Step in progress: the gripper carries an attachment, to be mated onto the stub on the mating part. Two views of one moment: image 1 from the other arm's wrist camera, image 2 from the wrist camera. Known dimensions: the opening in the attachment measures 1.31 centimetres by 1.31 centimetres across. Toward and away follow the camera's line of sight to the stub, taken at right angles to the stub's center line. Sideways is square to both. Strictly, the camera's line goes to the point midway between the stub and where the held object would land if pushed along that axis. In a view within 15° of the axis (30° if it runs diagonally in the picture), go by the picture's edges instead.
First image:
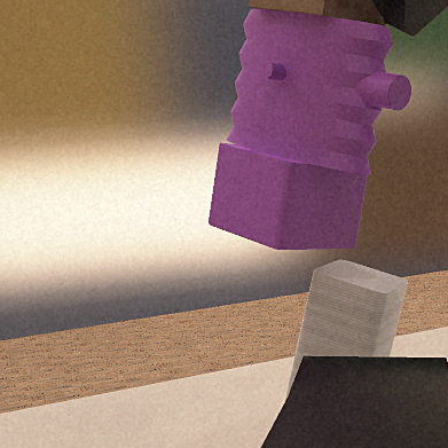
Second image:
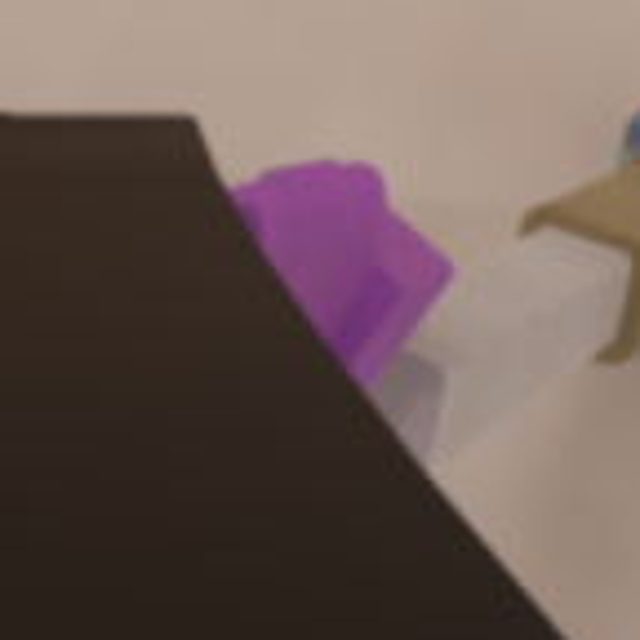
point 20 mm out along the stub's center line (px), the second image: (275, 465)
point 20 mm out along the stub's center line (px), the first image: (391, 148)
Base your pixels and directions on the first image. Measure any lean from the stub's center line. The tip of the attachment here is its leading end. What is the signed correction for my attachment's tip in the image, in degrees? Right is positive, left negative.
-3°
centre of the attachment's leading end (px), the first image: (282, 236)
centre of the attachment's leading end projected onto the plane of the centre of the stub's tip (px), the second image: (361, 267)
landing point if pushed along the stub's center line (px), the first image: (277, 257)
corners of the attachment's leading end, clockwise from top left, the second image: (328, 151), (461, 268), (362, 398), (239, 279)
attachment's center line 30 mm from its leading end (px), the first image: (313, 36)
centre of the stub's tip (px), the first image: (362, 275)
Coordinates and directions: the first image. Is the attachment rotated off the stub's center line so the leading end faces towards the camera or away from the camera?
towards
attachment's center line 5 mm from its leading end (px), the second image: (322, 282)
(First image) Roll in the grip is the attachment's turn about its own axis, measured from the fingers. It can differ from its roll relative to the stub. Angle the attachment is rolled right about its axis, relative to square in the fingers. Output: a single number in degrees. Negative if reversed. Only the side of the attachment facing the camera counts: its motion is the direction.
-23
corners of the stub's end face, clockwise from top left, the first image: (310, 270), (341, 258), (410, 280), (385, 294)
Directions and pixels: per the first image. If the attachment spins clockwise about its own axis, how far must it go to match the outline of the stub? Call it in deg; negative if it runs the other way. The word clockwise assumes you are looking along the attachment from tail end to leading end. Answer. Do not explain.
-23
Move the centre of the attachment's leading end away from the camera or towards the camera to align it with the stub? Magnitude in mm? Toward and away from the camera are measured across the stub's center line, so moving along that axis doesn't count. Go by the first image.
away, 0.1 mm
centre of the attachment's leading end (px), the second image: (345, 274)
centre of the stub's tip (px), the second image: (380, 402)
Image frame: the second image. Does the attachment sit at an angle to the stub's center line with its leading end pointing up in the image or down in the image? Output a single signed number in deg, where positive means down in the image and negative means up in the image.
2
